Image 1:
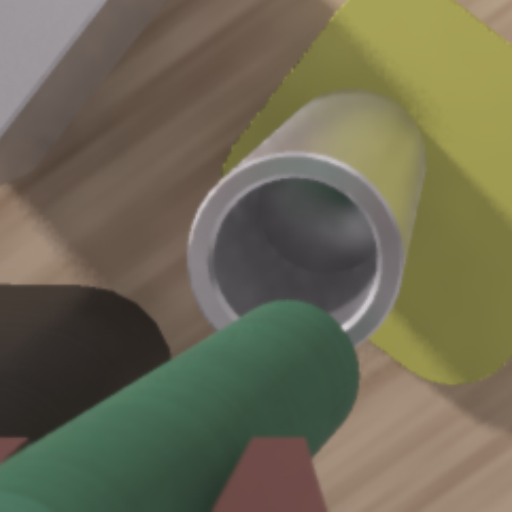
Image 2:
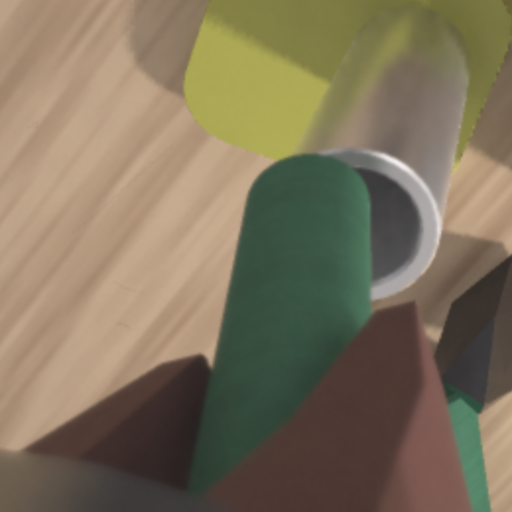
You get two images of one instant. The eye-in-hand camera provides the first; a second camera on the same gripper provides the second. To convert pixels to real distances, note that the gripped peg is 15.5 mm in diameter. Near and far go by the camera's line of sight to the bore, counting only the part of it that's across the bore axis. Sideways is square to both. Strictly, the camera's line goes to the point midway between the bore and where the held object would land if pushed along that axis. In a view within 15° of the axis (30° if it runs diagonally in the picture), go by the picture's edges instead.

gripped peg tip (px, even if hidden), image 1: [292, 371]
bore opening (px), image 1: [294, 260]
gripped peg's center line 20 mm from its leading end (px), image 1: [222, 429]
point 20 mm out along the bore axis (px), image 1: [262, 315]
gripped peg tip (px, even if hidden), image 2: [308, 201]
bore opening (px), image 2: [352, 228]
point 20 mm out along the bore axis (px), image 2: [320, 317]
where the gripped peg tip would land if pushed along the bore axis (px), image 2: [323, 170]
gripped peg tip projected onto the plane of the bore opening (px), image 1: [303, 344]
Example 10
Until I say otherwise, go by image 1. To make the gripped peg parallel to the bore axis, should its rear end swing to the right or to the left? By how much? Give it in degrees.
11° right
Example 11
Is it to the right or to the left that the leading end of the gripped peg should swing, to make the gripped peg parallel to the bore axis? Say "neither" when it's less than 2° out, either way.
left
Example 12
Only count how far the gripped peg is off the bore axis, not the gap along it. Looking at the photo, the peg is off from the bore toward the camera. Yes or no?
No
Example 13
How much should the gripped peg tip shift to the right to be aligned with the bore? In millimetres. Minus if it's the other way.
-5
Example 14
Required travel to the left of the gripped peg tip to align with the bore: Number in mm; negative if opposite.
+5
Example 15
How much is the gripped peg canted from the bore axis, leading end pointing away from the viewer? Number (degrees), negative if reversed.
+1
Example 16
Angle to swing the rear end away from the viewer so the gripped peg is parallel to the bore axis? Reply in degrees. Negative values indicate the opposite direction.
+1
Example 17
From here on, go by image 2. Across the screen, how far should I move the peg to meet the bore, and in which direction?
7 mm to the right
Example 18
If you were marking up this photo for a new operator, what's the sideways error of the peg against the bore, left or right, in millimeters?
Left, 7 mm
